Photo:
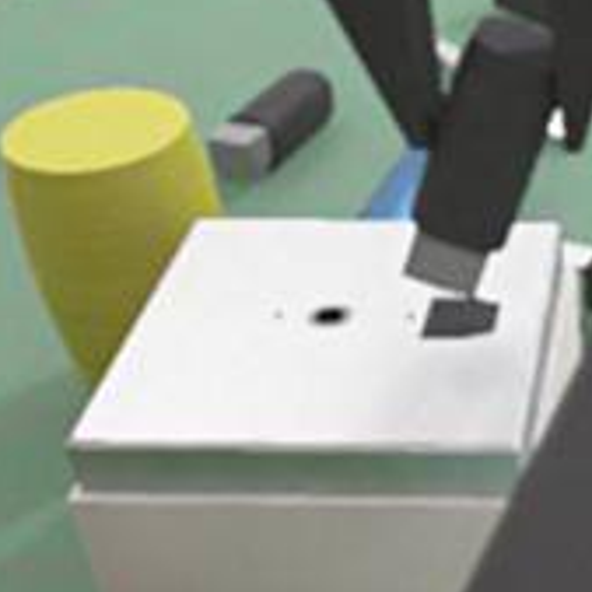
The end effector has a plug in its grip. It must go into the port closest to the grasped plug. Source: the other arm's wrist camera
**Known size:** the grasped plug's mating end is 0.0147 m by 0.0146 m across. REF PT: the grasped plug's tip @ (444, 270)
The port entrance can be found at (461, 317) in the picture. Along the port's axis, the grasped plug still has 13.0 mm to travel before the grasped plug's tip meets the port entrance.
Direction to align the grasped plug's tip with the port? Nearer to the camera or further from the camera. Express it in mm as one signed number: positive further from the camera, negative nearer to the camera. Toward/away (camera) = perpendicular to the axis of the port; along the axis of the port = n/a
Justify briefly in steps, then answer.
Tip at (444, 270), port at (461, 317)
Gap along the axis ≈ 13.0 mm
Pushed straight in, it lands at (451, 324)
Its miss has a component of 6.0 px nearer to the camera
Scale that way ≈ 2.82 px/mm
Offset = 6.0 / 2.82 = 2.1 mm
So: +2.1
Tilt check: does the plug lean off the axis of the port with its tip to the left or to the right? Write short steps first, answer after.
Tip at (444, 270)
50 mm back along its center line: (521, 46)
If it were straight, that would be at (412, 27)
The difference has a component of 105.3 px to the right
At about 5.8 px/mm, that's 105.3 / 5.8 = 18.2 mm
Its tail end leans asin(18.2 / 50) = 21° that way, so its tip points to the left
So: left
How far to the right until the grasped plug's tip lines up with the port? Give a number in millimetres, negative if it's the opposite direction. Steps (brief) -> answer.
Tip at (444, 270), port at (461, 317)
Gap along the axis ≈ 13.0 mm
Pushed straight in, it lands at (451, 324)
Its miss has a component of 10.7 px to the left
Scale that way ≈ 5.06 px/mm
Offset = 10.7 / 5.06 = 2.1 mm
So: +2.1
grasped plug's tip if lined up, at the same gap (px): (454, 262)
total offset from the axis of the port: 3.0 mm
